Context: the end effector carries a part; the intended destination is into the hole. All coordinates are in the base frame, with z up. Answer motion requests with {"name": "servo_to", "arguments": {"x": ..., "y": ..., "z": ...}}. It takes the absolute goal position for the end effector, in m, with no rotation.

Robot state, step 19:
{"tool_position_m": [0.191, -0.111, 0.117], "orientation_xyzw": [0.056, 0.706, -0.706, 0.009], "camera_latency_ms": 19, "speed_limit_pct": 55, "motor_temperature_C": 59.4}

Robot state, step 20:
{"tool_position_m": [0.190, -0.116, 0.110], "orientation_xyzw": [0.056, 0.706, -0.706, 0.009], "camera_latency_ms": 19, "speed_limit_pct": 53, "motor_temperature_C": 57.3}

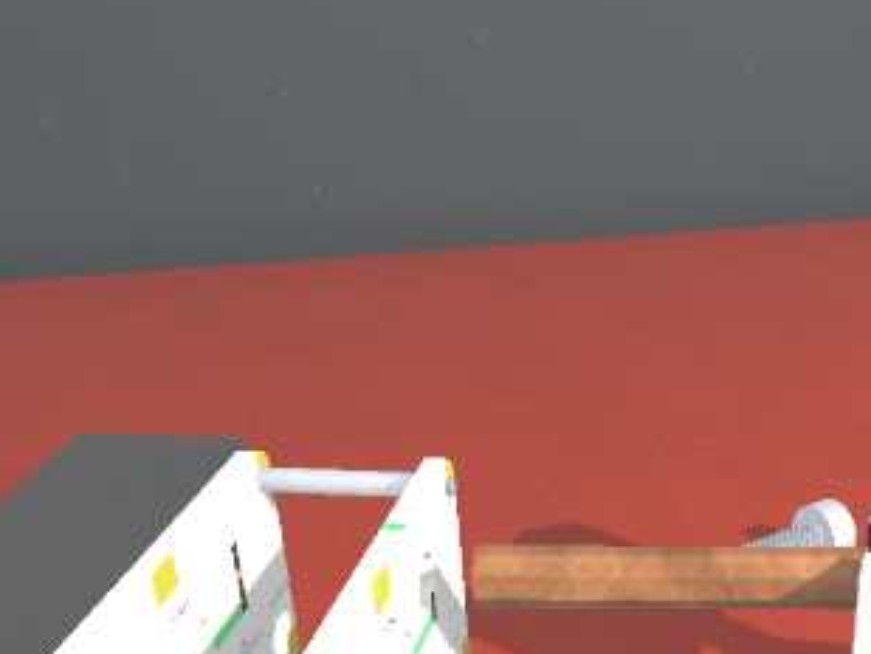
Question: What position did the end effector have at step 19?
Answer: [0.191, -0.111, 0.117]
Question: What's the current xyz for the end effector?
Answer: [0.190, -0.116, 0.110]
